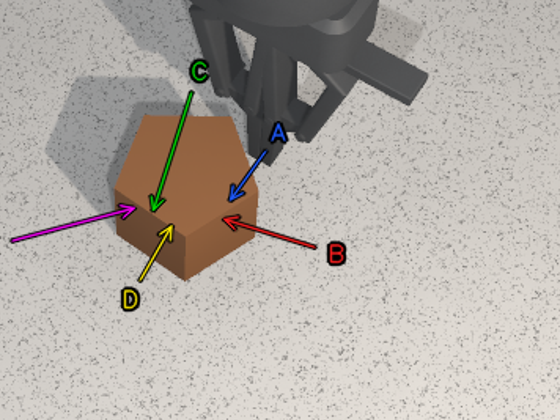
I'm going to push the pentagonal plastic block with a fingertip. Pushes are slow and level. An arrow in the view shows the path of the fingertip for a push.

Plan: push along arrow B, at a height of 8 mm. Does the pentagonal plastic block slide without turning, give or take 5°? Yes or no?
Yes
